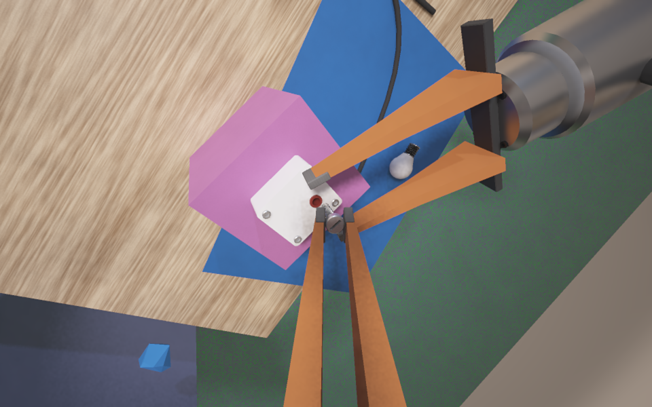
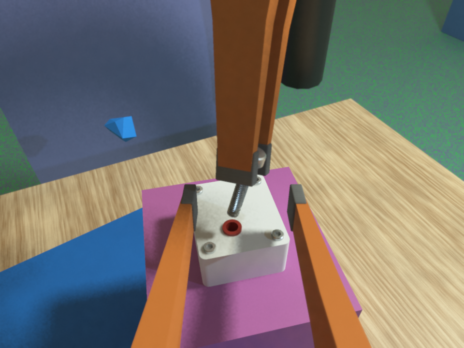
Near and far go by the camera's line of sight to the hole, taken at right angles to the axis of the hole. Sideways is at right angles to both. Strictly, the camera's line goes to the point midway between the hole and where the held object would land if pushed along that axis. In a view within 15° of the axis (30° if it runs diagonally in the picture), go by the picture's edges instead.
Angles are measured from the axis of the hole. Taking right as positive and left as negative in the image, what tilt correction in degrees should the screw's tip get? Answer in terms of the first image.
-5°
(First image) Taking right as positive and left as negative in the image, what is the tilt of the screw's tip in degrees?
5°
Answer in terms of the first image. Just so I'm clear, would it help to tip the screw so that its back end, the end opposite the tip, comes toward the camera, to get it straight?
No
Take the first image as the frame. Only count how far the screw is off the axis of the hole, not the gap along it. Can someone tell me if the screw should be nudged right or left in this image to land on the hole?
It should be nudged left.
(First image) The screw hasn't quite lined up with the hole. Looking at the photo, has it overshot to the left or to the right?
It has overshot to the right.
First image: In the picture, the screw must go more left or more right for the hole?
More left
